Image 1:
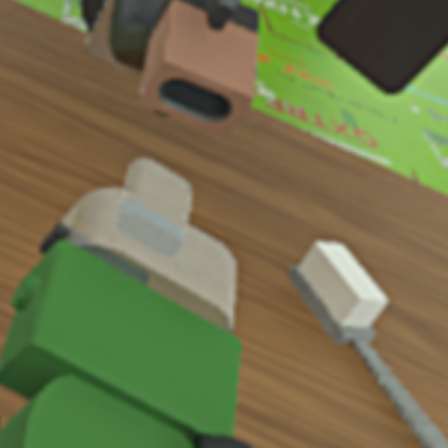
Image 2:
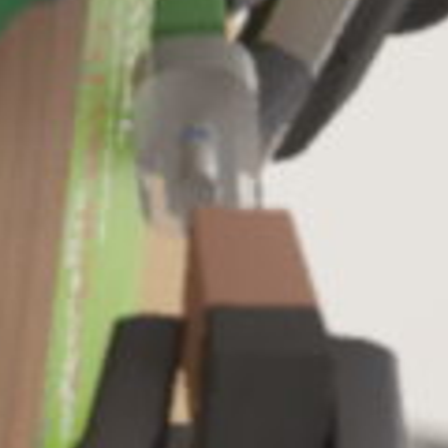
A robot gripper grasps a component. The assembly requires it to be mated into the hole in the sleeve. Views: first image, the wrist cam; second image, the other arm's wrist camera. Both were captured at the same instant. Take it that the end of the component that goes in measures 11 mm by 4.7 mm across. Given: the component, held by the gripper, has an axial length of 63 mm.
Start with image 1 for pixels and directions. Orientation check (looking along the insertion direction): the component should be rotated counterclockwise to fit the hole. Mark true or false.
True
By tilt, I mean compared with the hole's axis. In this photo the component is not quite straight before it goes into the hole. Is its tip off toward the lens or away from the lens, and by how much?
Away from the lens, 5.3°
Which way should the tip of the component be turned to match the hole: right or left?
Left
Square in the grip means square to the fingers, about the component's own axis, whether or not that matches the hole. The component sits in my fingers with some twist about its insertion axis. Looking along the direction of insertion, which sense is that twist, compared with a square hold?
Clockwise
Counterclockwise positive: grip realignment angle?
+28.0°
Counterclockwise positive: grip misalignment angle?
-28.0°
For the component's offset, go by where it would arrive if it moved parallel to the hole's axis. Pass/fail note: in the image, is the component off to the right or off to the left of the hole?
Off to the left
